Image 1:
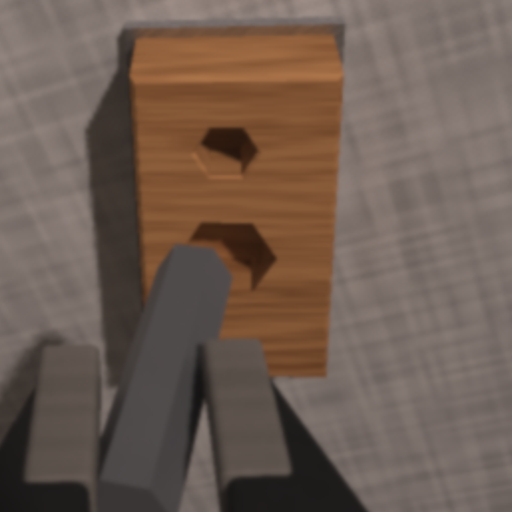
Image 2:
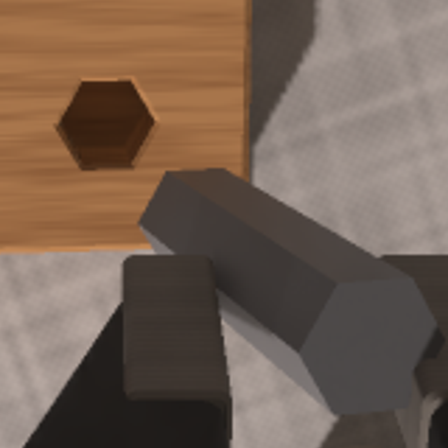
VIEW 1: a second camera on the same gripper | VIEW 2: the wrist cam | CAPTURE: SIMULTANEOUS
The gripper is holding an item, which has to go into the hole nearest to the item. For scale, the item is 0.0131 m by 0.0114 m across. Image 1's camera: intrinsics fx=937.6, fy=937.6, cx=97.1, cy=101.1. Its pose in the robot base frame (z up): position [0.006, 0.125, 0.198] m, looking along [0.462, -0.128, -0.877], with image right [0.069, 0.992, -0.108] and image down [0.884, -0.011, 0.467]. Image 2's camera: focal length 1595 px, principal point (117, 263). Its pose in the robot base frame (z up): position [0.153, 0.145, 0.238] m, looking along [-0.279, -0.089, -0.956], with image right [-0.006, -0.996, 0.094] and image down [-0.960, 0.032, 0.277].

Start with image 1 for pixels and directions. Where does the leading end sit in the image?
(194, 272)

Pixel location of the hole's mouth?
(225, 153)

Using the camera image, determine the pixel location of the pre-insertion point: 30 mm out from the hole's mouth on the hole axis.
(227, 237)

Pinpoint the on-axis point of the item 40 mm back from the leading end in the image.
(142, 458)

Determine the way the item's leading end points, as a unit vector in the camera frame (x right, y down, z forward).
[0.27, -0.49, 0.83]

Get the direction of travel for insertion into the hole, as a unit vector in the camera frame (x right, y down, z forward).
[0.11, -0.47, 0.88]

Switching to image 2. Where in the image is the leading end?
(194, 219)

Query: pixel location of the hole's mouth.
(107, 123)

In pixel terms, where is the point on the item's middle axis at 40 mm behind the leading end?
(331, 317)

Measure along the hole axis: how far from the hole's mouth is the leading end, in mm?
44 mm

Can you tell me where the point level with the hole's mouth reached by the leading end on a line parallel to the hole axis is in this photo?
(149, 139)

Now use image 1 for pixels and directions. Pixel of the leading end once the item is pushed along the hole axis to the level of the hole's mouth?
(198, 144)

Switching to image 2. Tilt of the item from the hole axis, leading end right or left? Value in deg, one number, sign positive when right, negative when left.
-9

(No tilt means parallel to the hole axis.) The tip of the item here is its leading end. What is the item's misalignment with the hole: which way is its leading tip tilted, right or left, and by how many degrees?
Left, 9 degrees

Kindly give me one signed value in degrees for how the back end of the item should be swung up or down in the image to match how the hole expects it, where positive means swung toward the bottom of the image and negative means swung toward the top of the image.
+2°

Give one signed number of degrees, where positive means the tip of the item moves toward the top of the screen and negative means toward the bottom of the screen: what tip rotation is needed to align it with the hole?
2

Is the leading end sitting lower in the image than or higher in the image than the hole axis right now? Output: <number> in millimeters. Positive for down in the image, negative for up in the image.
2

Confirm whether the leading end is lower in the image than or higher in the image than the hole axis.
Lower

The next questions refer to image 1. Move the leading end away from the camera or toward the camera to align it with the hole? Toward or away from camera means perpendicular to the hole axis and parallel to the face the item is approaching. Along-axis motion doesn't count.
Away
